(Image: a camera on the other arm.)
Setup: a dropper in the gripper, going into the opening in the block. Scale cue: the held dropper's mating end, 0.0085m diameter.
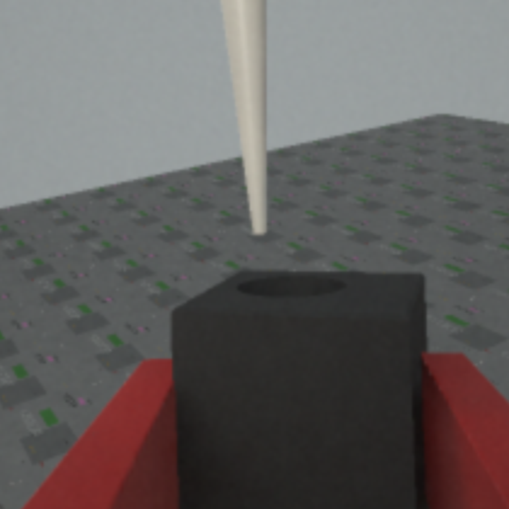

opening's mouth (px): (291, 285)
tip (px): (259, 233)
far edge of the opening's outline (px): (289, 276)
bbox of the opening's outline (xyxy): [236, 276, 346, 297]
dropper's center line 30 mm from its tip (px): (244, 16)
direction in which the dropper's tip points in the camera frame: [0.07, 0.99, -0.12]
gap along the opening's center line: 7.5 mm
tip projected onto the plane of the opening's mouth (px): (261, 289)
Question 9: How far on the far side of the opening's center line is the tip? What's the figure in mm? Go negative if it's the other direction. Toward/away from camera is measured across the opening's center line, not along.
-1.7
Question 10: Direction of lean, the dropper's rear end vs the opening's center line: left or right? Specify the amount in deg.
left, 2 deg
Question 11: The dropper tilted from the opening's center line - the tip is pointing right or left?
right
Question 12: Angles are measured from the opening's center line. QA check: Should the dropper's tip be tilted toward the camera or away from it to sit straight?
The tip should be tilted 5° away from the camera.
